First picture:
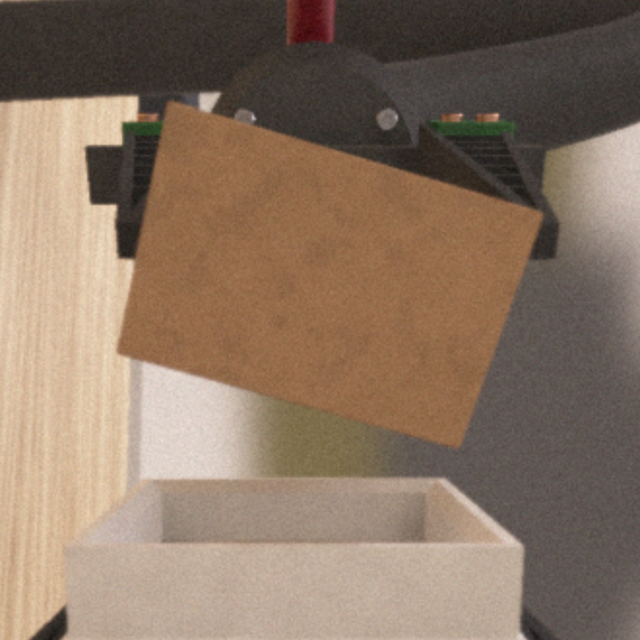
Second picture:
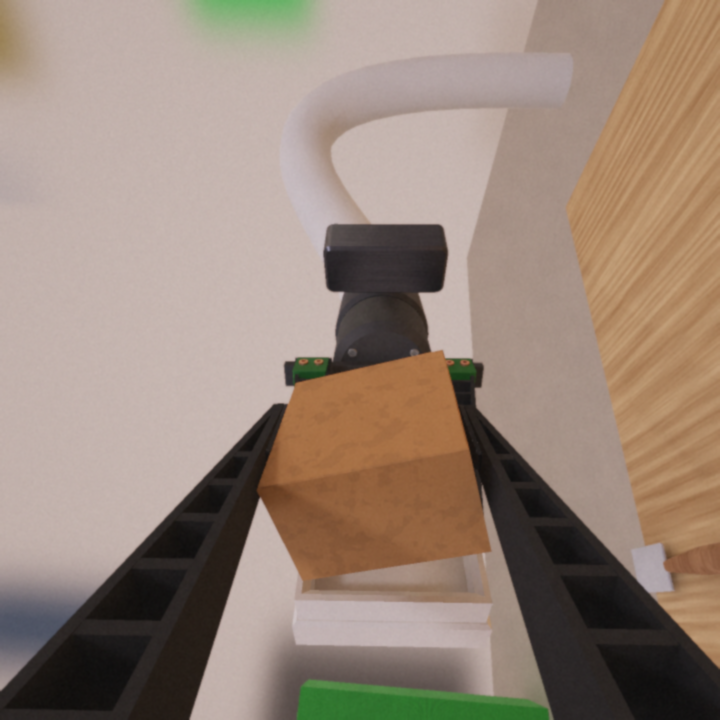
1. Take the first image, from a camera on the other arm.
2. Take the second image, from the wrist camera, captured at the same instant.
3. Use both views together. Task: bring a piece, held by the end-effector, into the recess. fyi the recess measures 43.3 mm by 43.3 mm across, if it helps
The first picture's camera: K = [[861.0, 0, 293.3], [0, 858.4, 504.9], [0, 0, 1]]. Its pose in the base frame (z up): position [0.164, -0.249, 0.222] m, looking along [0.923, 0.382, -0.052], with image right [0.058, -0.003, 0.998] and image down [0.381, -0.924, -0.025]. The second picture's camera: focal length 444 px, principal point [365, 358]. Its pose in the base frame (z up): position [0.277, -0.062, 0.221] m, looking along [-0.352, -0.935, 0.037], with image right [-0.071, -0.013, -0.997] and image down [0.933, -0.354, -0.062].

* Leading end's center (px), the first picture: [293, 368]
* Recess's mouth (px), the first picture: [293, 505]
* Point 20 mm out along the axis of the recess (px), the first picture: [293, 359]
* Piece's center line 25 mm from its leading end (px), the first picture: [344, 189]
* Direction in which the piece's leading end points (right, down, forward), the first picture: [-0.27, 0.90, 0.34]
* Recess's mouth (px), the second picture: [390, 514]
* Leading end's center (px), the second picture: [392, 496]
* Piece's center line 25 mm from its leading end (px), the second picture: [367, 420]
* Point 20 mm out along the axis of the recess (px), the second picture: [392, 471]
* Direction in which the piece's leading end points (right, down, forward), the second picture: [0.27, 0.86, 0.42]
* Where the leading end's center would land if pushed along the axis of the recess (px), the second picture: [391, 537]
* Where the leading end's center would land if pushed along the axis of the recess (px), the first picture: [293, 496]
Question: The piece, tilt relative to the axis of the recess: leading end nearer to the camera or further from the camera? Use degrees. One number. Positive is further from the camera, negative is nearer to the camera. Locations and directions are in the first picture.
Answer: 10
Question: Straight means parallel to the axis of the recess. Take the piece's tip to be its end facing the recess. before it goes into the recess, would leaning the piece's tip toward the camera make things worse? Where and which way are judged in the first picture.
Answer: no
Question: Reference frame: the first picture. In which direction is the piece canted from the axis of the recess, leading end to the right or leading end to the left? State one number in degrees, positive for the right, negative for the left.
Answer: -16
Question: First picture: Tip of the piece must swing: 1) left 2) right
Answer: 2
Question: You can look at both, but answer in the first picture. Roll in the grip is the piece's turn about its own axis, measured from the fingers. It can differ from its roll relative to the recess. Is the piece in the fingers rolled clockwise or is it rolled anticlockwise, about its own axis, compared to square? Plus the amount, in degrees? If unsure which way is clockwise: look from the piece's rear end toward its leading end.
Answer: Clockwise, 1°
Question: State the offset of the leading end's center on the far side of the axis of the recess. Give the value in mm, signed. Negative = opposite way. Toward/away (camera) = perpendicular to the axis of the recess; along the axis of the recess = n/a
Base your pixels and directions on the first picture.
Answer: 7
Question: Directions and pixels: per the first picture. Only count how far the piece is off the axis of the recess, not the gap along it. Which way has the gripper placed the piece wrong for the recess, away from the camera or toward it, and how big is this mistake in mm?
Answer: Away from the camera, 7 mm.
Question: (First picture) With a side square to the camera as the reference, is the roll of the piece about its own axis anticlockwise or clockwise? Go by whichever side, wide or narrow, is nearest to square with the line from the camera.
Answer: Anticlockwise
